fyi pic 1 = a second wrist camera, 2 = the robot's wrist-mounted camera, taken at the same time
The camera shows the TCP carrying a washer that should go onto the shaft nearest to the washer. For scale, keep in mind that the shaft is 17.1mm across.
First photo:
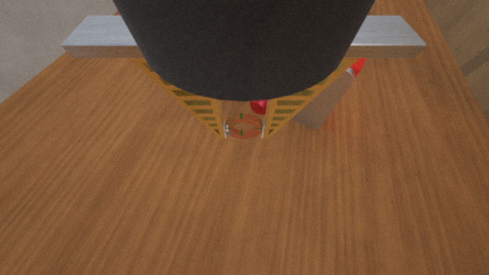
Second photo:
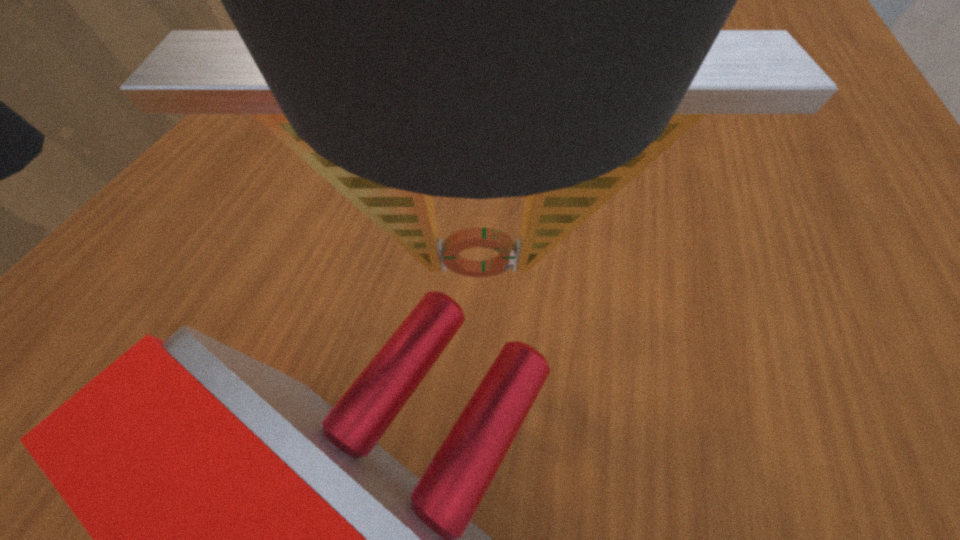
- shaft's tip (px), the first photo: (257, 108)
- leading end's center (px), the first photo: (243, 124)
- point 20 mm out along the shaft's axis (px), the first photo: (243, 125)
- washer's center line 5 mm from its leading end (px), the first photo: (243, 129)
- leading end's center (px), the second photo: (478, 260)
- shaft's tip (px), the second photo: (448, 303)
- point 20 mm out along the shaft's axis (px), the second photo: (479, 263)
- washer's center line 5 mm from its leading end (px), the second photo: (478, 249)
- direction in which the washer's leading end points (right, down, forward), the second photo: [0.00, 0.86, -0.51]
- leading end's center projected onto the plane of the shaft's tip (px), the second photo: (448, 300)
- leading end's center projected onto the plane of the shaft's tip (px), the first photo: (257, 107)
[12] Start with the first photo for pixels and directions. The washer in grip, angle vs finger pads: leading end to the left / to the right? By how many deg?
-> Can't tell exactly from this view: probably between 28° left and 8° right. A closer look or another angle would help.
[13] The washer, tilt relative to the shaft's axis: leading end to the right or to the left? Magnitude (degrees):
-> left, 31°
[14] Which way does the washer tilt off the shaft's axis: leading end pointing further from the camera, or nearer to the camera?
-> further
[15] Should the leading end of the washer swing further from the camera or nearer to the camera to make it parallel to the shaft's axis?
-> nearer
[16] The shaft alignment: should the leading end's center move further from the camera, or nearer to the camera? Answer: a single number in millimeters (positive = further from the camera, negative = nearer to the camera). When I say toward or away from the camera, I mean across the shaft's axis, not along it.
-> 2.2
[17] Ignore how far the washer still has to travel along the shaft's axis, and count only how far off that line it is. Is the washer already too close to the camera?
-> Yes
